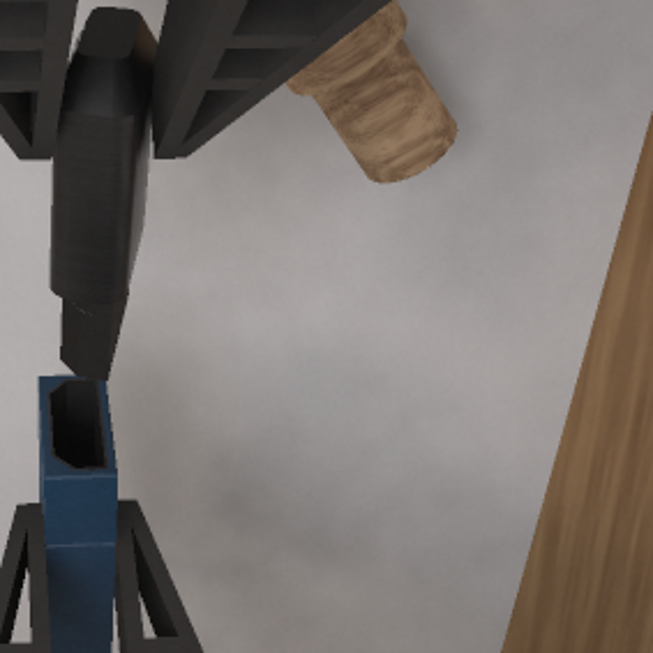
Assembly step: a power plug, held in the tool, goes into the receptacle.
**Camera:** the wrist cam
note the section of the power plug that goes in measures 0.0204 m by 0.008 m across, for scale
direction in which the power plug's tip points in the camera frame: [-0.01, 0.81, 0.58]
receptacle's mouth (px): (76, 422)
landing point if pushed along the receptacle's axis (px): (91, 446)
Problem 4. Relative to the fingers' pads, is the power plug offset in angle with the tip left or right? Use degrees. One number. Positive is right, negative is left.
0
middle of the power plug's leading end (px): (93, 334)
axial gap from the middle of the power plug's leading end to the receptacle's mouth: 25.2 mm
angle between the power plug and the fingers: 34°
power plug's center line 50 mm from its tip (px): (108, 57)
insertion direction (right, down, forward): [0.02, 0.81, 0.58]
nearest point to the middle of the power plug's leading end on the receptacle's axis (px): (77, 311)
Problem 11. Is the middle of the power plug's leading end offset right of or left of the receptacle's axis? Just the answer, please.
right
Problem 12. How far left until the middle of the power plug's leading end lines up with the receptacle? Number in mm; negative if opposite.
2.7
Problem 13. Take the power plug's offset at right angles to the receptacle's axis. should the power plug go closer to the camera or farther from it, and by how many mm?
farther from the camera, 5.4 mm
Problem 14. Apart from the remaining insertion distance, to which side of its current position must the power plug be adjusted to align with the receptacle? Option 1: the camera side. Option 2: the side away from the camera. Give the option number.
2
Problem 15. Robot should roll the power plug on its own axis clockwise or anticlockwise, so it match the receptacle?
anticlockwise
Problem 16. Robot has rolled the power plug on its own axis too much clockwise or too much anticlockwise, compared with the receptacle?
clockwise
